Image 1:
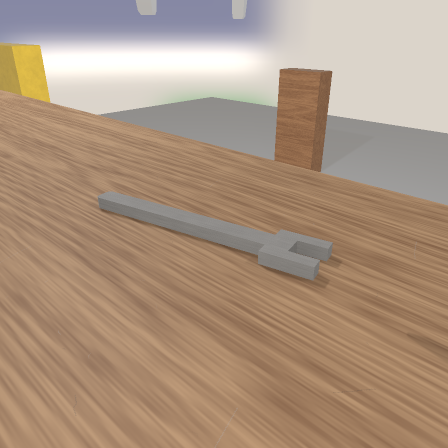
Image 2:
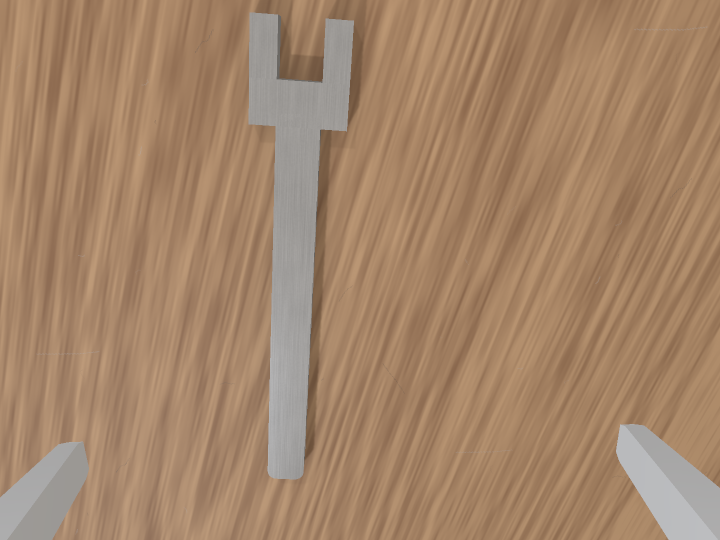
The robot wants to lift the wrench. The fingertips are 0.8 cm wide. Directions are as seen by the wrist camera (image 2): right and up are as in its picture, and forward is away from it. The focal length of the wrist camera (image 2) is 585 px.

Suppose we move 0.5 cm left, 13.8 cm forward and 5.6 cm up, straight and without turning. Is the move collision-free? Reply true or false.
true

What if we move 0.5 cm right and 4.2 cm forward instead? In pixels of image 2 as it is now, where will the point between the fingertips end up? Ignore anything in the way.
[374, 398]

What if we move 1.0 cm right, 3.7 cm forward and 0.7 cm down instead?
[394, 430]
